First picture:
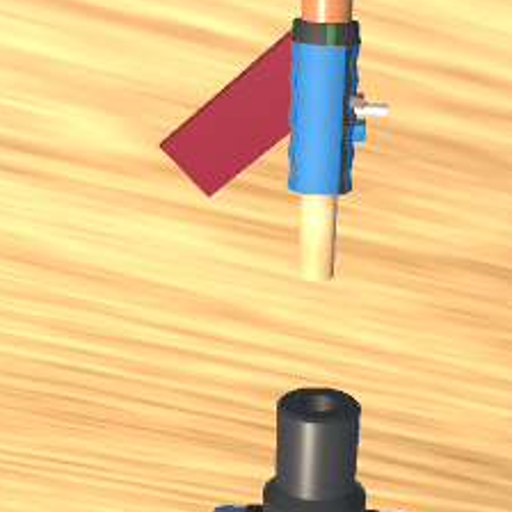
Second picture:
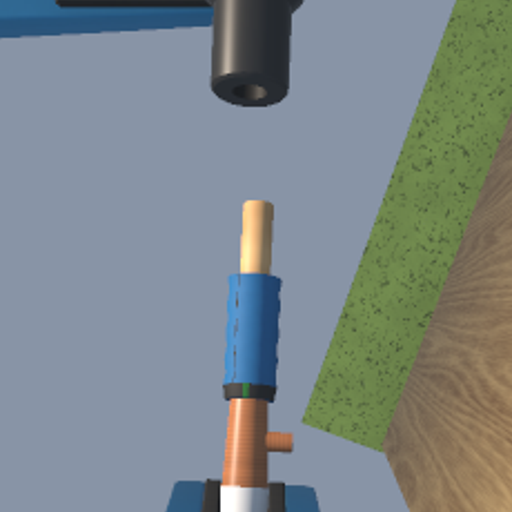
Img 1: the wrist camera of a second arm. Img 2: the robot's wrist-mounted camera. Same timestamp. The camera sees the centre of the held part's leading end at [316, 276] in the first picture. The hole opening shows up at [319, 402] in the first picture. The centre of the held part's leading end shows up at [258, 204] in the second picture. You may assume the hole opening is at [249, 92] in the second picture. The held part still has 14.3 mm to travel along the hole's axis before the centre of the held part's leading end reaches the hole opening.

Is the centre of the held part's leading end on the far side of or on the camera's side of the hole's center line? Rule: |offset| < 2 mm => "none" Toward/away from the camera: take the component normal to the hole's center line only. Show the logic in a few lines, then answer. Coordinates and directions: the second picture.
The second picture: tip at [258, 204], hole at [249, 92]
The first picture: tip at [316, 276], hole at [319, 402]
Let g be the gap along the axis, d the offset away from the second picture's camera, and s the offset to the right in the second picture
s ≈ 1.7 mm
In the second picture it looks 12.8 mm out along the axis: 0.92 g + 0.38 d = 12.8
In the first picture it looks -1.0 mm across the axis (right is positive): 1.0 d + 0.01 s = -1.0
Solving: g = 14.3 mm, d = -1.0 mm
Answer: none
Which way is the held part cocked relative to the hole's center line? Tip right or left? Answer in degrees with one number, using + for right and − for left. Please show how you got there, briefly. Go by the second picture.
Tip at [258, 204]
30 mm back along its center line: [247, 441]
If it were straight, that would be at [249, 441]
The difference has a component of 2.1 px left
At about 7.82 px/mm, that's 2.1 / 7.82 = 0.3 mm
Its tail end leans asin(0.3 / 30) = 1° that way, so its tip points right
Answer: 1
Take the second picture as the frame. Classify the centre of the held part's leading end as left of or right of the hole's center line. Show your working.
Tip at [258, 204], hole at [249, 92]
Gap along the axis ≈ 14.3 mm
Pushed straight in, it lands at [263, 89]
Its miss has a component of 13.7 px right
Scale that way ≈ 7.91 px/mm
Offset = 13.7 / 7.91 = 1.7 mm
Answer: right
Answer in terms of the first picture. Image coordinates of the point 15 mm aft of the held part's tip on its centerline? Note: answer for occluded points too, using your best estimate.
[321, 129]
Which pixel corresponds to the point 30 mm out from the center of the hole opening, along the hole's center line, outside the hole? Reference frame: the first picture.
[332, 125]
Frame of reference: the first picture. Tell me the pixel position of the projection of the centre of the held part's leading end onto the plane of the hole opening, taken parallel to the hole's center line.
[310, 396]
